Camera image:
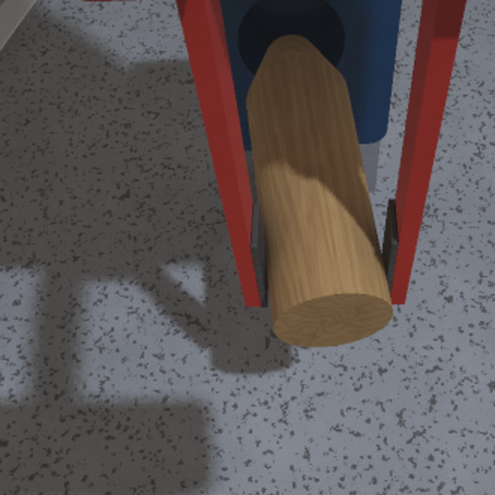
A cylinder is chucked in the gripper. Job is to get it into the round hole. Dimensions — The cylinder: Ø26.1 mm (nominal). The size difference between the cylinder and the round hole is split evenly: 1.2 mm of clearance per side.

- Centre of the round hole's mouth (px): [291, 43]
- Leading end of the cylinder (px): [290, 55]
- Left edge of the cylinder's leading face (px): [266, 58]
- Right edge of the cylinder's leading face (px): [314, 53]
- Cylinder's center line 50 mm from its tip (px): [315, 211]
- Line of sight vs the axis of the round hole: 36.9 deg
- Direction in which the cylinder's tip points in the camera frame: [-0.13, -0.92, 0.37]
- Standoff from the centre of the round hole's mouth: 3.0 mm
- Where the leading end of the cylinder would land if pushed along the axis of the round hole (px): [289, 48]
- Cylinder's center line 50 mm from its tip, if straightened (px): [297, 205]
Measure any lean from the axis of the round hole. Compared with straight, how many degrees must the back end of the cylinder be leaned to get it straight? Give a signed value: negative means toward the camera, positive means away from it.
-3.5°
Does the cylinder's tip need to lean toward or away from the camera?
It needs to lean away from the camera.
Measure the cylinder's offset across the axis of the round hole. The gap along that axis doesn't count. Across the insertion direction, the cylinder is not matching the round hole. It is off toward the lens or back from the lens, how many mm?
Back from the lens, 1.5 mm.
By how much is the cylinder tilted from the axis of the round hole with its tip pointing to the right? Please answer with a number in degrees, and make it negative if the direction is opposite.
-4.7
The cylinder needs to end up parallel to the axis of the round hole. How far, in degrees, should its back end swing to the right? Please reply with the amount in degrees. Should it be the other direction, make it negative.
-4.7
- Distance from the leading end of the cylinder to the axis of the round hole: 1.6 mm
